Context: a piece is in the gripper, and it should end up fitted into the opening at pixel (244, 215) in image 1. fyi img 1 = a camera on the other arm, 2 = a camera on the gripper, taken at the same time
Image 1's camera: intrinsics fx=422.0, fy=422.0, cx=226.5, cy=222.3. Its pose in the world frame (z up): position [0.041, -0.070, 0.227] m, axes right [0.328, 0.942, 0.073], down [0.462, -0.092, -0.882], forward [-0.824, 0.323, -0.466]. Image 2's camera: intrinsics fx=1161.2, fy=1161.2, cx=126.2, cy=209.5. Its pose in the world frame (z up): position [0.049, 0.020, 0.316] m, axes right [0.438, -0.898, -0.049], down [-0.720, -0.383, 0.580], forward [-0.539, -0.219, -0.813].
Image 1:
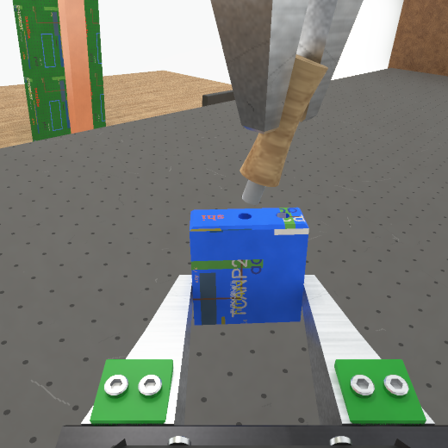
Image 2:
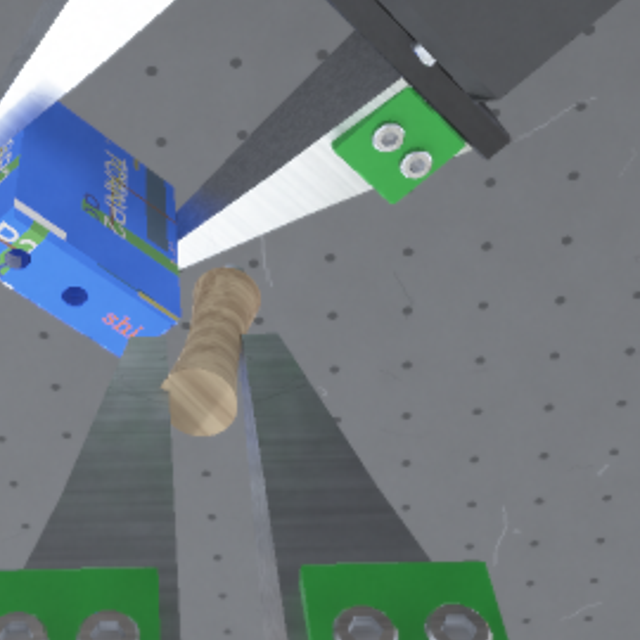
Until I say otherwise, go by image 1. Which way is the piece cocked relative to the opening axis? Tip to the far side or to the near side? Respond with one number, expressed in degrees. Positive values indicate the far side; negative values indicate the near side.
0.5
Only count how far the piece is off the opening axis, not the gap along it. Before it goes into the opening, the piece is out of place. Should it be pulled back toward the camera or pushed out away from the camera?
Pushed out
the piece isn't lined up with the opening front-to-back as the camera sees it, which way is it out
forward, toward the camera
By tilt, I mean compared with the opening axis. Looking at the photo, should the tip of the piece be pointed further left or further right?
It should be pointed further right.
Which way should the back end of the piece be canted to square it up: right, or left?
It should be canted left.
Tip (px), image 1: (250, 200)
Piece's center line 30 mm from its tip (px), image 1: (301, 71)
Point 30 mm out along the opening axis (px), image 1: (246, 124)
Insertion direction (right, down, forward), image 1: [0.01, 0.89, 0.46]
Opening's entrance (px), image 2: (74, 296)
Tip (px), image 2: (232, 276)
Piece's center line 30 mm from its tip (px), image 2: (200, 391)
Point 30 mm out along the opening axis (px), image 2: (68, 435)
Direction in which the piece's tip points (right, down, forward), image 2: [0.21, -0.41, 0.89]
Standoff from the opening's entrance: 20.6 mm
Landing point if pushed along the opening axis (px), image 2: (222, 187)
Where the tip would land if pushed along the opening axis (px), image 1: (248, 274)
